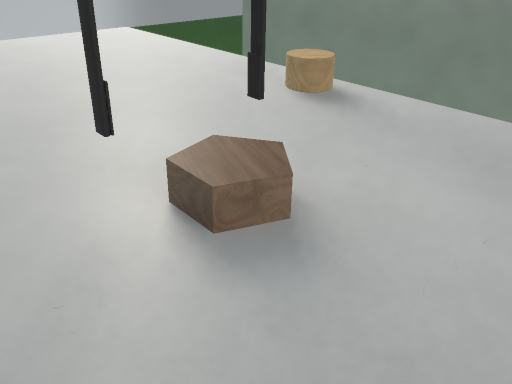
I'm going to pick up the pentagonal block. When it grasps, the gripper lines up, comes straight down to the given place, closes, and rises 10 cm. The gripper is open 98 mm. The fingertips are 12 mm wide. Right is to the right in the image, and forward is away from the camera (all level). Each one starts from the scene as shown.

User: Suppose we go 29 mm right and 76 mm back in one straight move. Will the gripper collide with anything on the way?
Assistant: No.

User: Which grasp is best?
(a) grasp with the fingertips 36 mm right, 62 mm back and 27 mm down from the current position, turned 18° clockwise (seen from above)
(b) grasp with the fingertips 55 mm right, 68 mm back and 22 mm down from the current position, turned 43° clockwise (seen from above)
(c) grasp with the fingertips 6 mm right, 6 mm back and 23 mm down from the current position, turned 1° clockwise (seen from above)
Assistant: (a)

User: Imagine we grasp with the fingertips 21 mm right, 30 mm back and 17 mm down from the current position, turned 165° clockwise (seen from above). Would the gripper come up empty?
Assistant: No.

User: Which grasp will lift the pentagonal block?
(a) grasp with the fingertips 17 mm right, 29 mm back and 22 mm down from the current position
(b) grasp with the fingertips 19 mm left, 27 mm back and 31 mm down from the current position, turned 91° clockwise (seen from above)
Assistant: (a)

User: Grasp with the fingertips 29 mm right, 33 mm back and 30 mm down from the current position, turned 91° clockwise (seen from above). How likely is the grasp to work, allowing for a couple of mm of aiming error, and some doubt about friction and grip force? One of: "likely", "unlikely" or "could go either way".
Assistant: likely

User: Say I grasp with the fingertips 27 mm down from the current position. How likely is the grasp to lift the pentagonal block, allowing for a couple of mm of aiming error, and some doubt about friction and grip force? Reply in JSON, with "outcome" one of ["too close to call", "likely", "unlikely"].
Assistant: {"outcome": "unlikely"}
